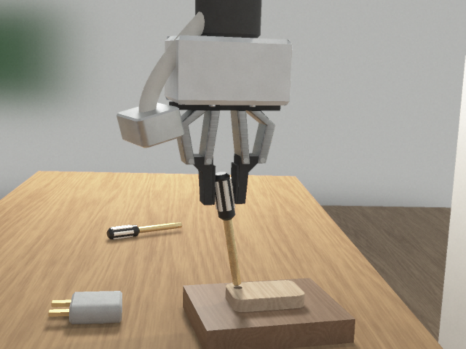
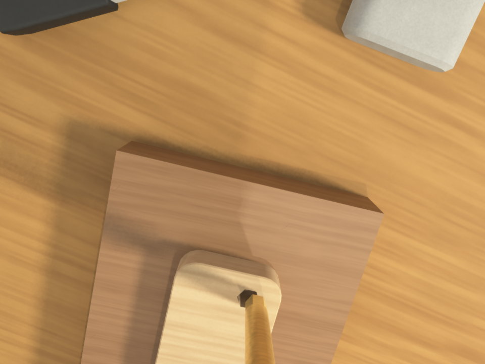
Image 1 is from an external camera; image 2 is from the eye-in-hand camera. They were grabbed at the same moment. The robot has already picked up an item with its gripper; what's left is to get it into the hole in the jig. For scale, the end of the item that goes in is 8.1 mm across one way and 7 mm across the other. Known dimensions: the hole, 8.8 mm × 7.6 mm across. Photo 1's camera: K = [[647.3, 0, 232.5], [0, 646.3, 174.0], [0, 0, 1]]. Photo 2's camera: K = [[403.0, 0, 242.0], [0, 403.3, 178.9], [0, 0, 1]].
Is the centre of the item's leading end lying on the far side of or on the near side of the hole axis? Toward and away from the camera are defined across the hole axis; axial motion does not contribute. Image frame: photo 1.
Far side
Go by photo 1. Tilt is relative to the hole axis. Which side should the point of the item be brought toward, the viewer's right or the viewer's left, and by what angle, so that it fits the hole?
The viewer's left, 9.6°
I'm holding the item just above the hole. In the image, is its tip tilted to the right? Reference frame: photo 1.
Yes
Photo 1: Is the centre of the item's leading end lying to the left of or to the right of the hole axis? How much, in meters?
Left, 0.001 m
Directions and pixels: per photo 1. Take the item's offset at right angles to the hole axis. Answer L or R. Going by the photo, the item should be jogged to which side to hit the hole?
R
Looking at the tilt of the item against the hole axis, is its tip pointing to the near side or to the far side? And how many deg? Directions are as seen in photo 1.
Far side, 6.0 degrees
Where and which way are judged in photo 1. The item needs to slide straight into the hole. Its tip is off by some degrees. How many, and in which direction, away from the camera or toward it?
6.0 degrees, away from the camera.
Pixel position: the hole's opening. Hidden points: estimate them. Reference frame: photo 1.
(237, 287)
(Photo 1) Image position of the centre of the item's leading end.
(237, 284)
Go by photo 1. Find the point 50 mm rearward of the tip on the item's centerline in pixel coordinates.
(229, 232)
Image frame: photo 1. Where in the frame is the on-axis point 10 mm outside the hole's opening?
(238, 276)
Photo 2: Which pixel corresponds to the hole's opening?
(248, 299)
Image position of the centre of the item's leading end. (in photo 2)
(255, 303)
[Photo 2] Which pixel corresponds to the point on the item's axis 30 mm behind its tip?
(258, 341)
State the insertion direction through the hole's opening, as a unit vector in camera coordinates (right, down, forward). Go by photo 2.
[0.00, -0.26, 0.97]
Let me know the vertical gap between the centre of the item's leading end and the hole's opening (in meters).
0.002 m
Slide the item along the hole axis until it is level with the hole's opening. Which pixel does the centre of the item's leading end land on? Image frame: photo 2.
(255, 300)
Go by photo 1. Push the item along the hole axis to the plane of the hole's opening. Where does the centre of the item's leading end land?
(237, 286)
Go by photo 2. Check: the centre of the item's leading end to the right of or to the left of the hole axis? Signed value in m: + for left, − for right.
-0.003
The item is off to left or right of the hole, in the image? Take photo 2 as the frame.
Right
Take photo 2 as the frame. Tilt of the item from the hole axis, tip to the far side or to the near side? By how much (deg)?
Far side, 11.3 degrees
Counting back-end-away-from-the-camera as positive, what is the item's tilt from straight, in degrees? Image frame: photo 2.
-11.3 degrees
